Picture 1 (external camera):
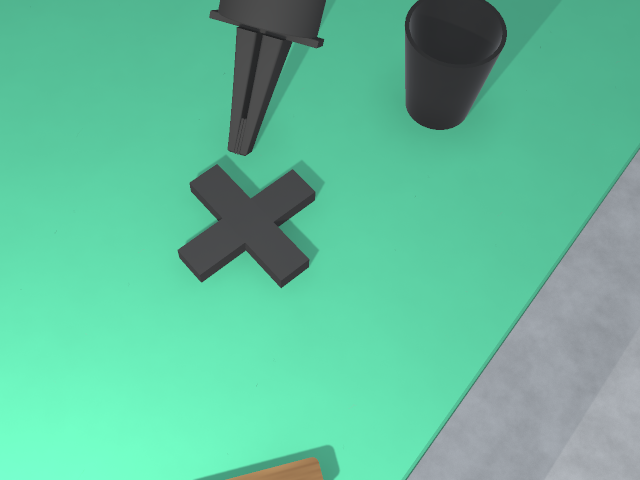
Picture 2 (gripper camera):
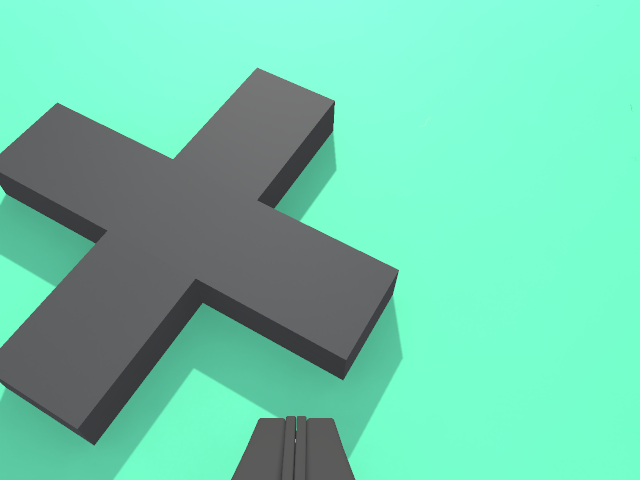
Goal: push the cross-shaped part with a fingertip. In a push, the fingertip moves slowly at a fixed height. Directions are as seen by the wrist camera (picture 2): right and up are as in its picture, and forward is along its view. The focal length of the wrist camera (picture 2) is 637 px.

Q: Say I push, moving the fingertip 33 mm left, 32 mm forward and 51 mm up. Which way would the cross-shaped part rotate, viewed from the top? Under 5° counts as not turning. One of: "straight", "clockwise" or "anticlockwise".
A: straight
